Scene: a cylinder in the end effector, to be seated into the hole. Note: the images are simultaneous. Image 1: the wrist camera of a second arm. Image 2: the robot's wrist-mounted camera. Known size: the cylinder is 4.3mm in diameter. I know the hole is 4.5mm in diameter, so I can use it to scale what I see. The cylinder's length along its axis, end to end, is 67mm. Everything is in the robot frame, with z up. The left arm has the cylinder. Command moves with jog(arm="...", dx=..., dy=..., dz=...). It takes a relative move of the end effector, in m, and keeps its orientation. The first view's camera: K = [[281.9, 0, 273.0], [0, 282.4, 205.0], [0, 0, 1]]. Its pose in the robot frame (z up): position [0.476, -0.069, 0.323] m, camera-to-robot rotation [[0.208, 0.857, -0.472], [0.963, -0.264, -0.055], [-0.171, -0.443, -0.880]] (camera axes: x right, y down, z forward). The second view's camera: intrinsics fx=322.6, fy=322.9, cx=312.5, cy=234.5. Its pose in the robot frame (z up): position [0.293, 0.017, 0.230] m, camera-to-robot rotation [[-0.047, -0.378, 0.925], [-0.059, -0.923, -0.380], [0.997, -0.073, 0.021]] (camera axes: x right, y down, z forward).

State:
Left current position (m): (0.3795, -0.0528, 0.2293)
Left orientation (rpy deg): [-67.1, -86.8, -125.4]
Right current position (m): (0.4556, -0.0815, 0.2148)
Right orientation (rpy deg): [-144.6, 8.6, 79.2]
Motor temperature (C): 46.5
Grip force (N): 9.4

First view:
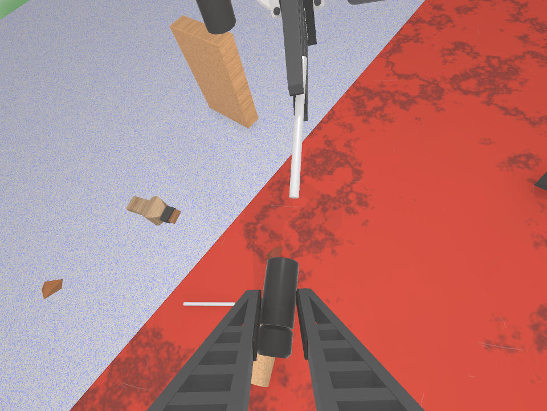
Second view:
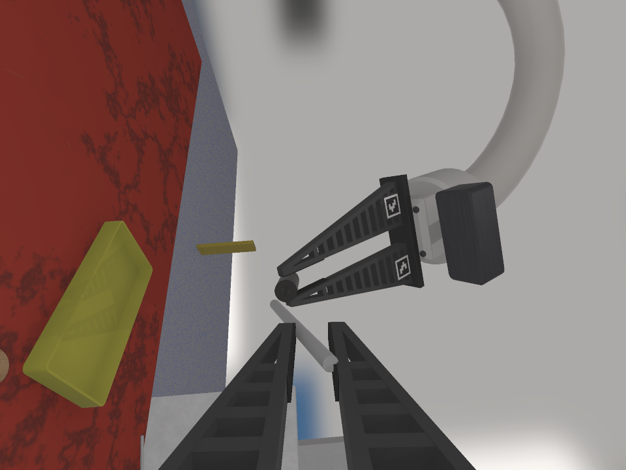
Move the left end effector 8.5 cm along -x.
jog(arm="left", dx=-0.0850, dy=0.0000, dz=0.0000)

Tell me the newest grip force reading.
9.4 N
